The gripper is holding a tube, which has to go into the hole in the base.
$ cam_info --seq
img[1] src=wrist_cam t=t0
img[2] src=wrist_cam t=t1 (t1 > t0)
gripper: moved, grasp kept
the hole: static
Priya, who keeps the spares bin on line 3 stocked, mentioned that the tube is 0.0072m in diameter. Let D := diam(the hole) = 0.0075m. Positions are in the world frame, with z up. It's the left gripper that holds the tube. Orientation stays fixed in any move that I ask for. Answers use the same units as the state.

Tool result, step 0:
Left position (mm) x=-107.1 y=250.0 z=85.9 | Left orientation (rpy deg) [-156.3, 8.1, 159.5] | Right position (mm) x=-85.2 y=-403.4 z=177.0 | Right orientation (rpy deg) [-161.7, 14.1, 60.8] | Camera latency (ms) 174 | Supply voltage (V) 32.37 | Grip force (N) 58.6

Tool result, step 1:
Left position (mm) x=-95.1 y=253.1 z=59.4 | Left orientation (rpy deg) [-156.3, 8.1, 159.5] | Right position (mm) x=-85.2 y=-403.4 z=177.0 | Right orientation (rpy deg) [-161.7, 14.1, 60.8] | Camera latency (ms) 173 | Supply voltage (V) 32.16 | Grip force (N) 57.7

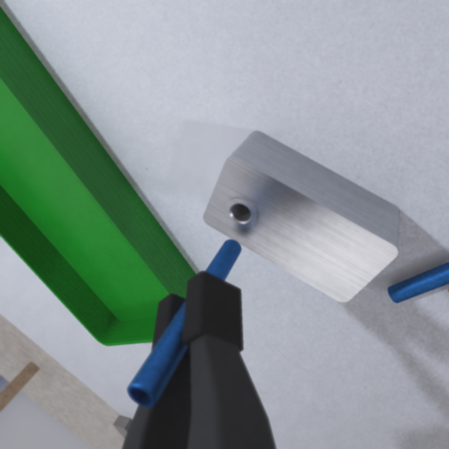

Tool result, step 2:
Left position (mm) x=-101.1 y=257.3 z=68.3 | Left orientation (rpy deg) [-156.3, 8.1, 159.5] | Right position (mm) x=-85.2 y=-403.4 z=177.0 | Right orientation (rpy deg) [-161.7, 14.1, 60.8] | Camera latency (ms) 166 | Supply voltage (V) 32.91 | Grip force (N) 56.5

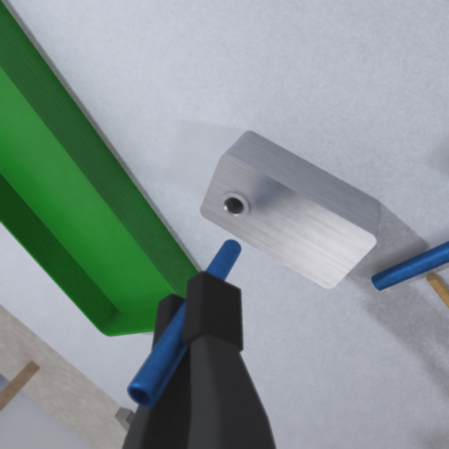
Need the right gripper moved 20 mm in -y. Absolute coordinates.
x=-85.2 y=-423.4 z=177.0

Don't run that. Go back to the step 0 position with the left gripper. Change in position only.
x=-6.0 y=-7.3 z=17.6
